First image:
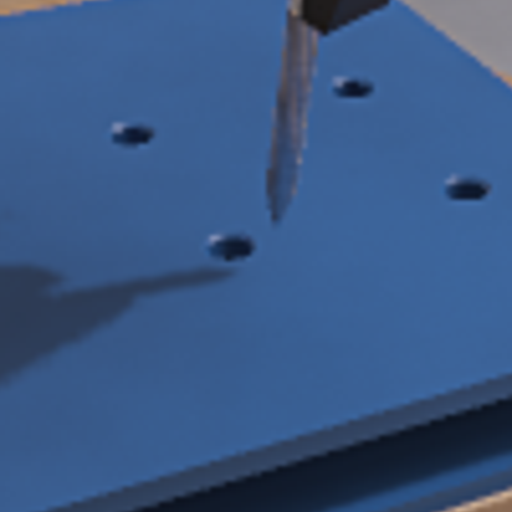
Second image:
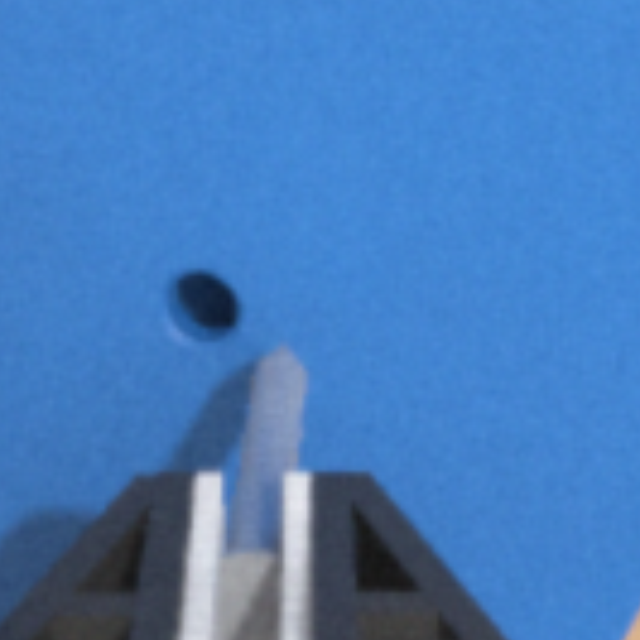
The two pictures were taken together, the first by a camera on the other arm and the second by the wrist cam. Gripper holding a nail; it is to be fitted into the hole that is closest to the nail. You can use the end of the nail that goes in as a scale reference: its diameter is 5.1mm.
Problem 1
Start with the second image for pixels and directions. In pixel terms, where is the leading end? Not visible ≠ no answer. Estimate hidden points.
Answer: (283, 348)
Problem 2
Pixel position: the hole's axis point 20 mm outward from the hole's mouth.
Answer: (141, 384)
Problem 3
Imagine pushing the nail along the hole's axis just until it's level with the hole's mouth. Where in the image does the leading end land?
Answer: (303, 319)
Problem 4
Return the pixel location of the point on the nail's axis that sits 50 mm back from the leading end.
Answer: (252, 587)
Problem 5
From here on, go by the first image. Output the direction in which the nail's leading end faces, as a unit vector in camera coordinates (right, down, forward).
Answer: [-0.19, 0.66, 0.73]
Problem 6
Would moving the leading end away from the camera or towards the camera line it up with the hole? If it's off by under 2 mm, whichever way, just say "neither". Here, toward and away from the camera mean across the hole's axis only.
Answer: Away
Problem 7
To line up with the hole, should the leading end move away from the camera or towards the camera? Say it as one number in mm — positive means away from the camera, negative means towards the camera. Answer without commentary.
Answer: 7.8
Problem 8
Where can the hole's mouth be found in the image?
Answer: (229, 245)
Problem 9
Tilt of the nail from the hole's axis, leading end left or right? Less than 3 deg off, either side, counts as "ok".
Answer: Left
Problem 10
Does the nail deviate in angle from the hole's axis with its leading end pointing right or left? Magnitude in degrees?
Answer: Left, 8.2 deg
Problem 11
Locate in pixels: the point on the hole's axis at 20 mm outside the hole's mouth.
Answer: (222, 137)
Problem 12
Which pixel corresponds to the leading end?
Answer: (275, 225)
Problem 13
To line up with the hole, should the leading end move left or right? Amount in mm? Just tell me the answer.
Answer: Left, 7.8 mm
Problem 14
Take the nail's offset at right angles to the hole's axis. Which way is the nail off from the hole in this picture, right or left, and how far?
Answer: Right, 7.8 mm
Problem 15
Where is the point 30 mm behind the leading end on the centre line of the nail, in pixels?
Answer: (297, 67)
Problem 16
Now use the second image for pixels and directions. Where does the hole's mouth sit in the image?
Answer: (200, 310)
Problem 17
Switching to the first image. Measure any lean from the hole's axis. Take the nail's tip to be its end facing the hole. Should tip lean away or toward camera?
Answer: toward
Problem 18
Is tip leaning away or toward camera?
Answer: away
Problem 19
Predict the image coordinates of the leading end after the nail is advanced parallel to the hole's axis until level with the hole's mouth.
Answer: (277, 268)
